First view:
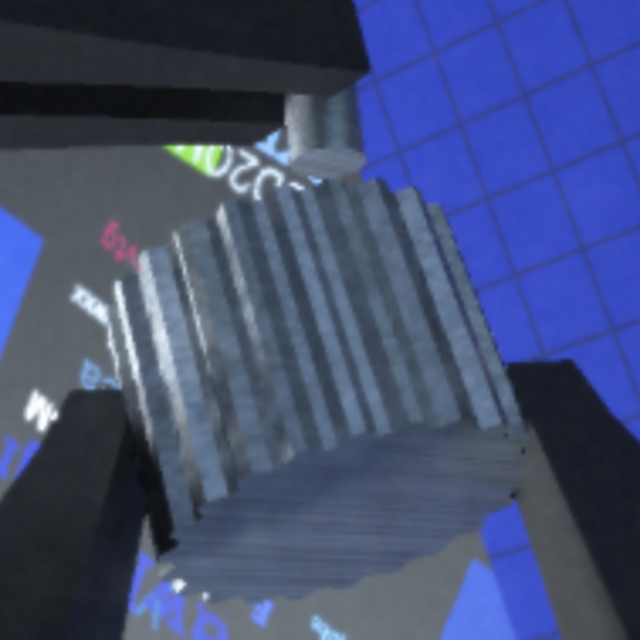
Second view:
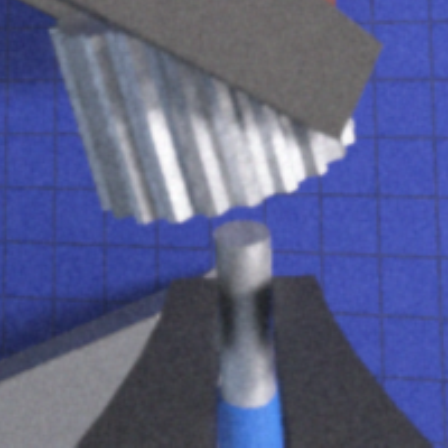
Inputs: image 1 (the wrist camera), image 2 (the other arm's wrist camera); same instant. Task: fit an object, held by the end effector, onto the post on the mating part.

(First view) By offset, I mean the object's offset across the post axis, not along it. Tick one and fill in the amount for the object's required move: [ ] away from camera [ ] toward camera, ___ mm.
Away from camera, 7 mm
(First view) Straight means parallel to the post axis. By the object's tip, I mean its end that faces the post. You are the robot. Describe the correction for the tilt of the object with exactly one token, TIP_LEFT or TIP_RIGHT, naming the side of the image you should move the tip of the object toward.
TIP_RIGHT
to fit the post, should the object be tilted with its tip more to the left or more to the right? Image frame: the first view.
right
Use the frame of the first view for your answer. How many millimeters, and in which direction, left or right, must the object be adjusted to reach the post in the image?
6 mm, right
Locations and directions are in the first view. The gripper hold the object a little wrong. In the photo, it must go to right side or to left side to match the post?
Right side
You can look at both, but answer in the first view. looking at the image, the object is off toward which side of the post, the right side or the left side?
the left side
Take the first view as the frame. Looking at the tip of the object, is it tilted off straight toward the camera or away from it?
Away
